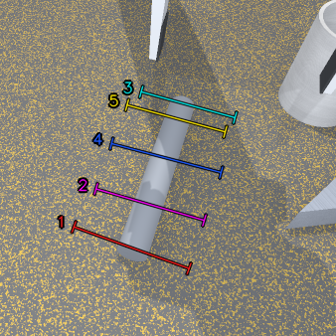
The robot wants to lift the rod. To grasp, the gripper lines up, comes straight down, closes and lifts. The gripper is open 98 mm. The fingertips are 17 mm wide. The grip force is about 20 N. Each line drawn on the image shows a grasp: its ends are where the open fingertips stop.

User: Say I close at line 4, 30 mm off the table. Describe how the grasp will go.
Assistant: The fingers miss it, and close on air.
